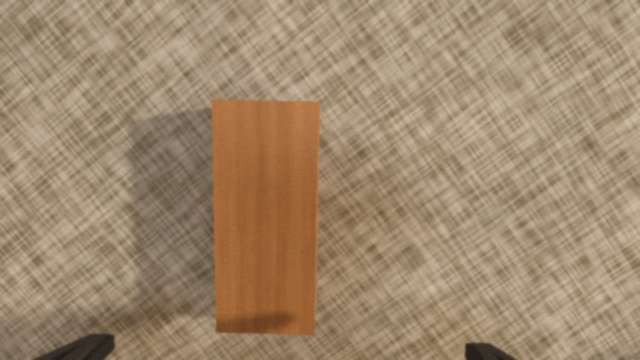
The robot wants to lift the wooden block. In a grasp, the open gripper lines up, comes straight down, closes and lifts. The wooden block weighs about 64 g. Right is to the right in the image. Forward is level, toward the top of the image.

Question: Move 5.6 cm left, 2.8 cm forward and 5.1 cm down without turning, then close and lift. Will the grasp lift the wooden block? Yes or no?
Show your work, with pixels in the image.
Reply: Open fingertips: (39, 205) and (282, 210)
Their height above the table: 2.1 cm
Way in: a finger hits the wooden block at (283, 211).
Answer: No

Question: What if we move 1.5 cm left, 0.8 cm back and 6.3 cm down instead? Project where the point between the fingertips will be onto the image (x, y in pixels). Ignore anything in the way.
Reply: (269, 282)

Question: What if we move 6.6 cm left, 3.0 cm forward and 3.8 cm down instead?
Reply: (118, 209)

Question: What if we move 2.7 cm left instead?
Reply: (194, 344)

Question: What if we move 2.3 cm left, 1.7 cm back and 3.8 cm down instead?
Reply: (238, 331)

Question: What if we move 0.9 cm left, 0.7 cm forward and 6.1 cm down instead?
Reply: (281, 252)
